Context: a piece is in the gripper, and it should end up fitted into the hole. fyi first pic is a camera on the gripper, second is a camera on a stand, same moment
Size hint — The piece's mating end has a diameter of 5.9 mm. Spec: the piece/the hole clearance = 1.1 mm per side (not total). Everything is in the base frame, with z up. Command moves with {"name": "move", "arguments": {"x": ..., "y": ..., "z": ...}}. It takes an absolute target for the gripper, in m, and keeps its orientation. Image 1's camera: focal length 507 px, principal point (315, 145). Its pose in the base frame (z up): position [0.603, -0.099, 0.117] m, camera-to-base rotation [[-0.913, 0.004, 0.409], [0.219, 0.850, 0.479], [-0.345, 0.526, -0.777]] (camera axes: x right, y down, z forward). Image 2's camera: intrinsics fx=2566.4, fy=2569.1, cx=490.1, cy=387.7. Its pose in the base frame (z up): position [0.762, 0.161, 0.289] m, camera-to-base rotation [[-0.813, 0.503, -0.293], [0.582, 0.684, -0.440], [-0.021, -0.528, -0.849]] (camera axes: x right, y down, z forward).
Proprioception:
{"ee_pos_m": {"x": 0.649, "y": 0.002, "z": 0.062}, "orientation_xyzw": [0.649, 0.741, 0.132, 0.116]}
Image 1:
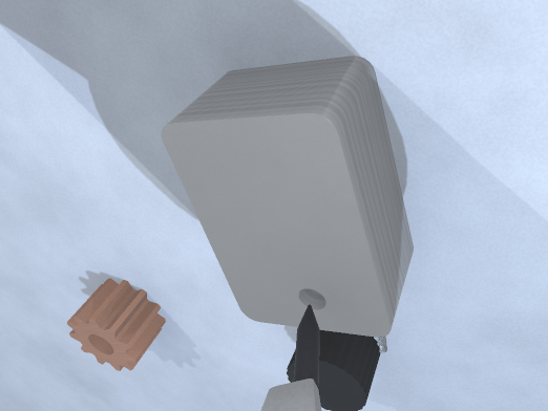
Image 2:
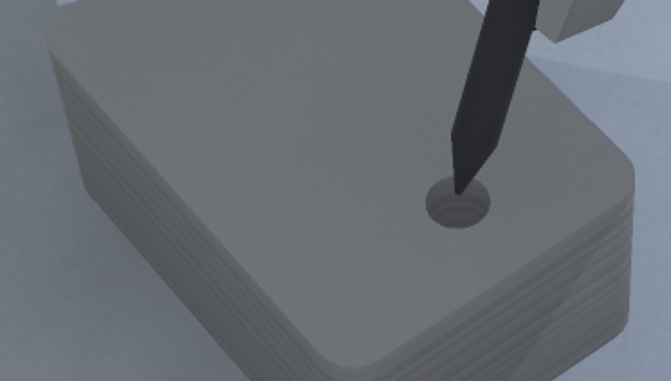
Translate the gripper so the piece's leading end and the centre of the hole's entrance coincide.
{"name": "move", "arguments": {"x": 0.649, "y": 0.002, "z": 0.060}}
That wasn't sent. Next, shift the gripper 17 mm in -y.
{"name": "move", "arguments": {"x": 0.649, "y": -0.015, "z": 0.062}}
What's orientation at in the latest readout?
[0.649, 0.741, 0.132, 0.116]
